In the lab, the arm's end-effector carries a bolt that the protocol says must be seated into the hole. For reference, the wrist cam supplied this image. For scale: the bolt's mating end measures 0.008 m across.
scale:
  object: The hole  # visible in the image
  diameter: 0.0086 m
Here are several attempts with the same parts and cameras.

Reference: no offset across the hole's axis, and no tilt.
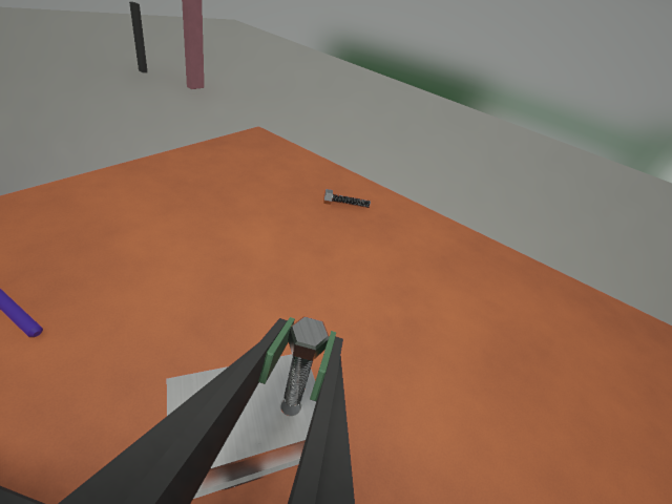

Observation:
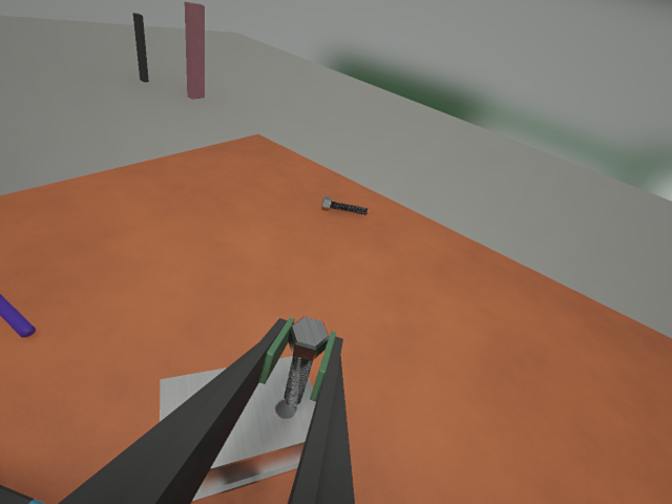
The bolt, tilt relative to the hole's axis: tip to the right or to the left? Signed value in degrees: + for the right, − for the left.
1

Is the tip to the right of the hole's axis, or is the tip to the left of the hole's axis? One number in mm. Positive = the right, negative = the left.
1.7

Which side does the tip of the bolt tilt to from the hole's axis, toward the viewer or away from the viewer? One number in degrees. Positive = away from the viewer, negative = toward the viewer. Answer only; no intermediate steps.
2

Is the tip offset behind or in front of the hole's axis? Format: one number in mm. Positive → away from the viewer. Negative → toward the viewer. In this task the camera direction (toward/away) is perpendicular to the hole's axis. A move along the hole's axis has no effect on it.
1.8

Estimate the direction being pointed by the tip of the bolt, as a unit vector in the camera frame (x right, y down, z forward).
[-0.21, 0.76, 0.62]

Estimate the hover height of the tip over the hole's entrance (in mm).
6.2 mm

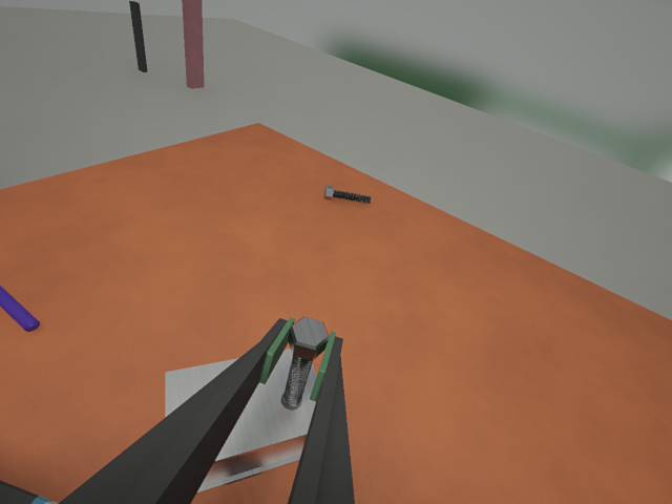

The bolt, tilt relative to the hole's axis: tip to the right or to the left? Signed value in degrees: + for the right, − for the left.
0

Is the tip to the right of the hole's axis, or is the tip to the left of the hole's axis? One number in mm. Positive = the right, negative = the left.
0.2

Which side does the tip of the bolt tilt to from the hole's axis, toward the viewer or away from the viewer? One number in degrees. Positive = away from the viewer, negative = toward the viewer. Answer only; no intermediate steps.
0

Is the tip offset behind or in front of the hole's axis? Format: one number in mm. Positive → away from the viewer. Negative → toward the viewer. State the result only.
-0.2

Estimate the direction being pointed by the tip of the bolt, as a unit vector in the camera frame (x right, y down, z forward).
[-0.22, 0.76, 0.62]

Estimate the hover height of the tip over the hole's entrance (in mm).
2.0 mm

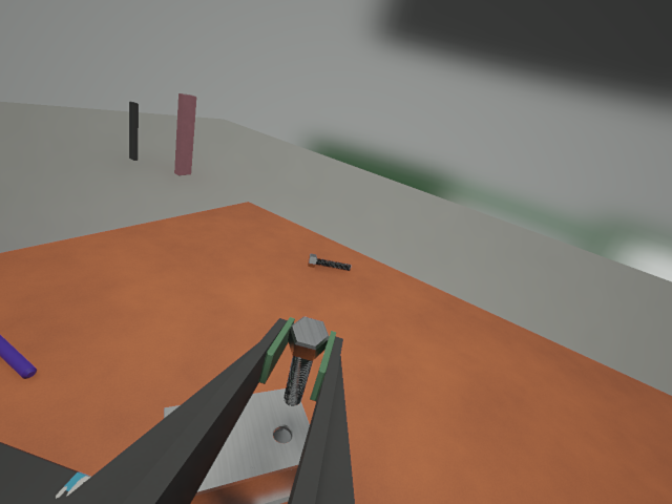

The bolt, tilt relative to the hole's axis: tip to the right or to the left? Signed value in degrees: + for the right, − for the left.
0

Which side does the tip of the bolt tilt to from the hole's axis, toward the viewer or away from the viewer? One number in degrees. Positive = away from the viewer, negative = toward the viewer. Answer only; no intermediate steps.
14

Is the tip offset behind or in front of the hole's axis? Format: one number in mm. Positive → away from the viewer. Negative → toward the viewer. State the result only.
-1.3

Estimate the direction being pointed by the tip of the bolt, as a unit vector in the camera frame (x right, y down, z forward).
[-0.21, 0.76, 0.62]

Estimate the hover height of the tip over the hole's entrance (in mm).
24.8 mm

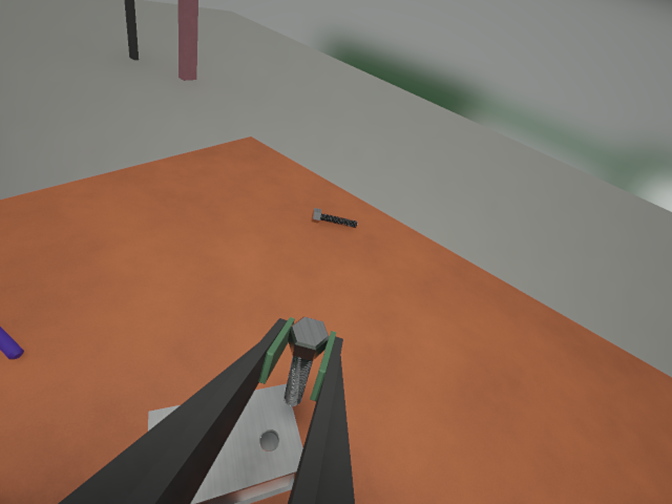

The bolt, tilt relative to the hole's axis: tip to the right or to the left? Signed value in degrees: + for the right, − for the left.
4

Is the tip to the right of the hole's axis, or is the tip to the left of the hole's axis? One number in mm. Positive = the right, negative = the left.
3.0

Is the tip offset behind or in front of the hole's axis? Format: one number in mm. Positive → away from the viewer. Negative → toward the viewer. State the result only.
8.2

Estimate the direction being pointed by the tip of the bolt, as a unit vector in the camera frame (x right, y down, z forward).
[-0.21, 0.76, 0.62]

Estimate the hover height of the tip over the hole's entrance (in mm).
26.3 mm

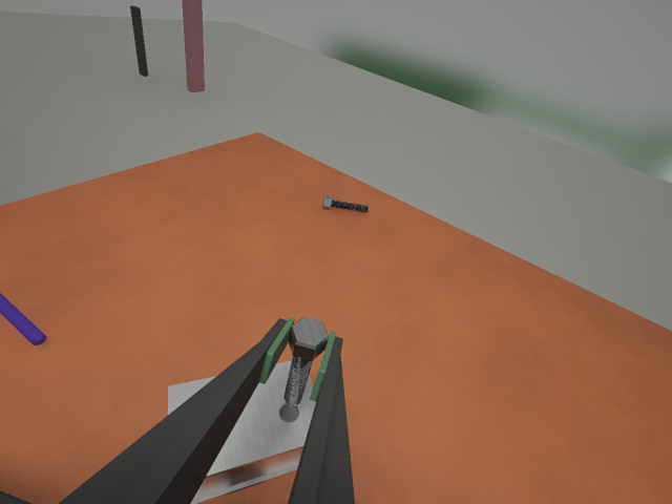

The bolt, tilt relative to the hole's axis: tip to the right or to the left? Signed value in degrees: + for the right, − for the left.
0

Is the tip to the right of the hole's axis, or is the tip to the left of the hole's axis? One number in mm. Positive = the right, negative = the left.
0.0

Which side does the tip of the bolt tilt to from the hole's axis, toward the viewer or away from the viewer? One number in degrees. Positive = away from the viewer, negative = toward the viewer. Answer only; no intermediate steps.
0

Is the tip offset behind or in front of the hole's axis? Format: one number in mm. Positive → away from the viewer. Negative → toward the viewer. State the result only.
0.1

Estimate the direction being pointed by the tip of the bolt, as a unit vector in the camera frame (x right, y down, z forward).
[-0.21, 0.76, 0.62]

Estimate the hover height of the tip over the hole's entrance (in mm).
12.2 mm

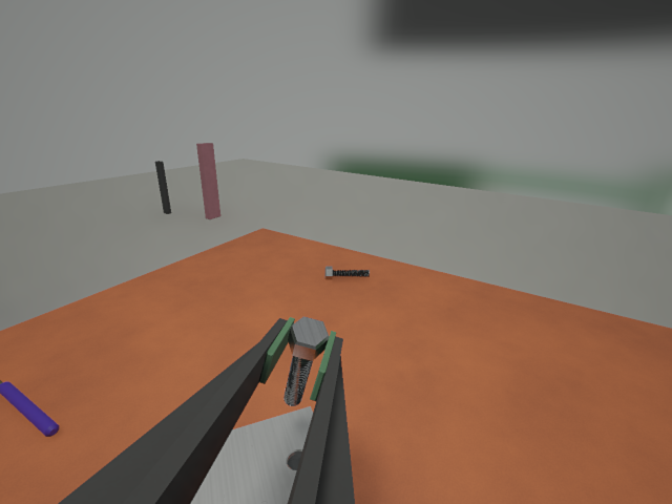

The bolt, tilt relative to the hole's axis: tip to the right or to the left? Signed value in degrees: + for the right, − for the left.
-8

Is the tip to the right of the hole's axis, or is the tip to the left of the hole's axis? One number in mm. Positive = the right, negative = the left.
-1.2

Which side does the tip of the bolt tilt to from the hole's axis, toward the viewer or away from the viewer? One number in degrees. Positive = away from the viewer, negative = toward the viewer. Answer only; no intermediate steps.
18

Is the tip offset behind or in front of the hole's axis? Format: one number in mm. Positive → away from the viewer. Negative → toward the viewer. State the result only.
11.6

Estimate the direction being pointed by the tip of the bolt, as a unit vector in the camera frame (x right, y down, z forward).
[-0.21, 0.76, 0.62]

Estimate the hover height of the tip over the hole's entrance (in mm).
22.5 mm

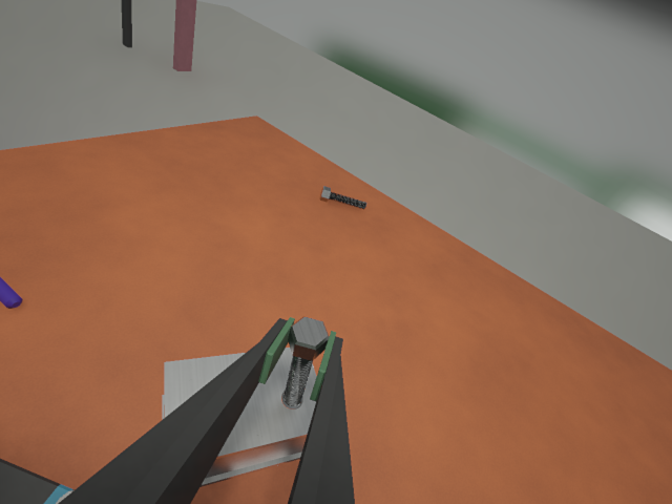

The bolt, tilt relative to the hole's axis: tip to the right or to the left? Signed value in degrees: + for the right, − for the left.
7

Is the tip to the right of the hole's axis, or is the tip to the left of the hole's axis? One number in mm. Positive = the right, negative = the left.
0.1

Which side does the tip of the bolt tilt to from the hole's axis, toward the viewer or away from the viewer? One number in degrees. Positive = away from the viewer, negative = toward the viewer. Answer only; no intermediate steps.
3

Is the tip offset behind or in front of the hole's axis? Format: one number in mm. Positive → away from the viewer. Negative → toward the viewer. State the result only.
0.0

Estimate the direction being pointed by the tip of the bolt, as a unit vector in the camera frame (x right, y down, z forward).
[-0.21, 0.76, 0.62]

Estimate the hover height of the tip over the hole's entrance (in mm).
0.6 mm
